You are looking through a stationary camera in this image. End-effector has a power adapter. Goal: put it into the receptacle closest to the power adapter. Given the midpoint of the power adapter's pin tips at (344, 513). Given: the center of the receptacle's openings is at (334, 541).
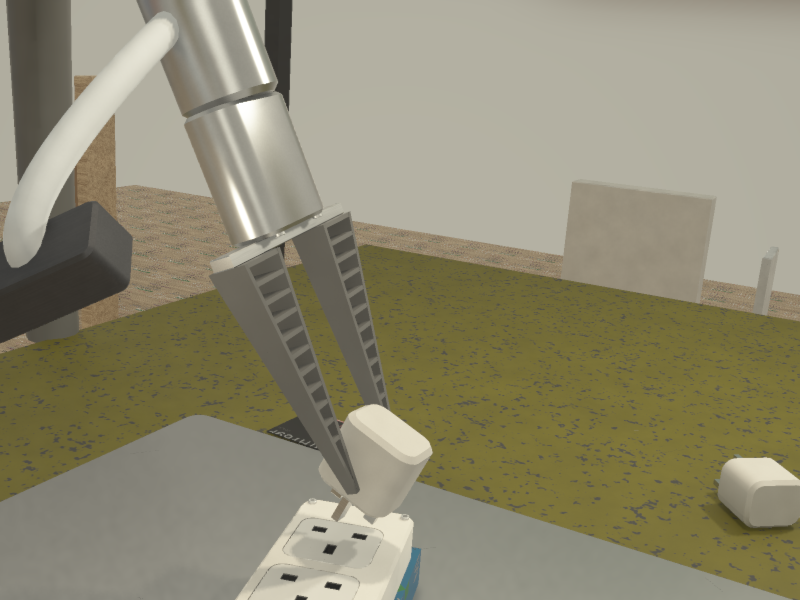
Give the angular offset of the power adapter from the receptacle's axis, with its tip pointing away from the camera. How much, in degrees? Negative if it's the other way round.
5
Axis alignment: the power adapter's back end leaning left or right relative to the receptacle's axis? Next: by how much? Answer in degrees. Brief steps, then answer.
Tip at (344, 513)
50 mm back along its center line: (389, 436)
If it were straight, that would be at (349, 423)
The difference has a component of 40.6 px right
At about 2.0 px/mm, that's 40.6 / 2.0 = 20.3 mm
Its back end leans asin(20.3 / 50) = 24° that way, so its tip points left
=> 24 degrees right
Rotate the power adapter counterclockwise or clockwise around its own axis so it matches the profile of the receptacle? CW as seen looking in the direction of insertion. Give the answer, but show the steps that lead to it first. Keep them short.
Across its tip, its midline runs from (323, 496) to (365, 530)
Matched to the receptacle, that would run from (320, 498) to (367, 527)
So it's rolled about 14° clockwise
=> counterclockwise
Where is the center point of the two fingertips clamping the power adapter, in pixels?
(373, 470)
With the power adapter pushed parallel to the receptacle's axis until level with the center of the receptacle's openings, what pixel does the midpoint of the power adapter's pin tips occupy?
(342, 541)
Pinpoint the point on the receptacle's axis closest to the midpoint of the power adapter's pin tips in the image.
(335, 513)
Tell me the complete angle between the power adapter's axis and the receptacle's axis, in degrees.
24
